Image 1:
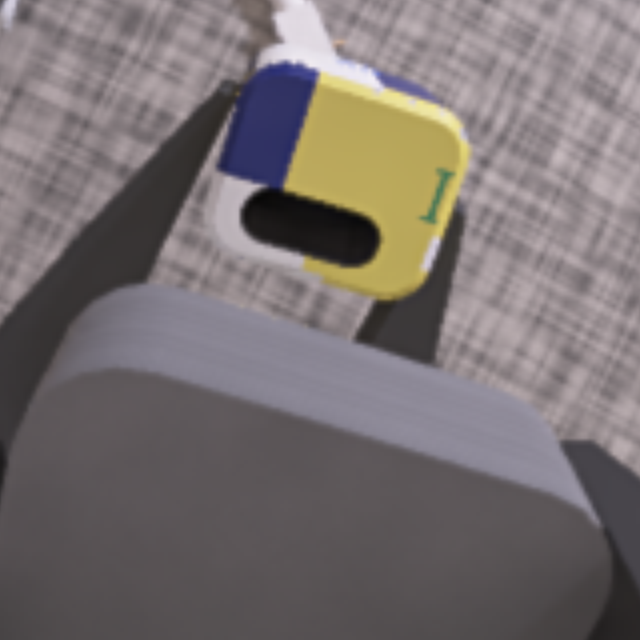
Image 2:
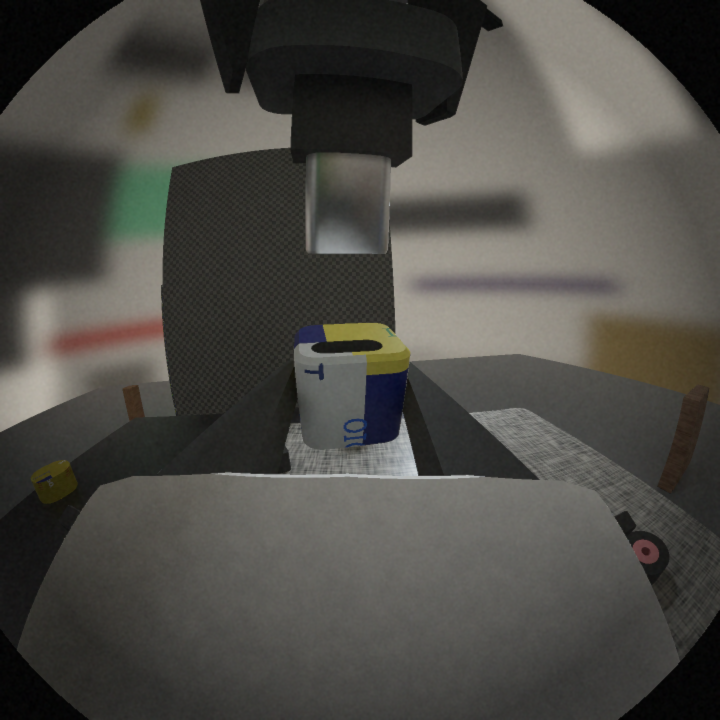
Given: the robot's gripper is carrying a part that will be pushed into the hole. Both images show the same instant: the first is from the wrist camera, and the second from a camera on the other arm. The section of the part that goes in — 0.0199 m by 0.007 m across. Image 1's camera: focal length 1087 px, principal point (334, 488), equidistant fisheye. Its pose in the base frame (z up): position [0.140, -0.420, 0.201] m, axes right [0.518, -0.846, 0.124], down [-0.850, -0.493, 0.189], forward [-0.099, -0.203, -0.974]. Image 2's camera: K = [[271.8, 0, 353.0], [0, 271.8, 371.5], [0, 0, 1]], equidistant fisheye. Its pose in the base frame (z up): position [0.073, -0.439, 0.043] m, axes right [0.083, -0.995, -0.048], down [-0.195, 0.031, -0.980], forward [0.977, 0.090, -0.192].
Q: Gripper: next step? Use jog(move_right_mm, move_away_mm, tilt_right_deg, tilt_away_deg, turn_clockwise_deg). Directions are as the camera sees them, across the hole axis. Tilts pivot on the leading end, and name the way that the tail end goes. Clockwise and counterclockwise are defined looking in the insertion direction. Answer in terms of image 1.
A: jog(4.8, -7.9, 0, 0, -2)
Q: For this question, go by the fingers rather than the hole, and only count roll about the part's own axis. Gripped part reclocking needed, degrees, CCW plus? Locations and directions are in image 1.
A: +18°
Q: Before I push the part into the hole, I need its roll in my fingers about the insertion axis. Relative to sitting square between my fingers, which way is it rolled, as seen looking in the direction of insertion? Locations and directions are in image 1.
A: Clockwise
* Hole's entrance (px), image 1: (310, 228)
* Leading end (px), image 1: (281, 344)
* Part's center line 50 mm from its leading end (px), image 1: (281, 544)
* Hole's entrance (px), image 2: (347, 346)
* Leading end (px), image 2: (347, 252)
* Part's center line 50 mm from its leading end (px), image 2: (351, 73)
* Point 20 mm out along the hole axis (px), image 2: (348, 281)
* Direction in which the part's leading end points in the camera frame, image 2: [-0.02, 0.88, 0.48]
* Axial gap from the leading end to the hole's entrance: 28.7 mm
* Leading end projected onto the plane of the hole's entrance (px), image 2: (345, 359)
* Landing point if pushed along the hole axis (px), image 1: (281, 278)
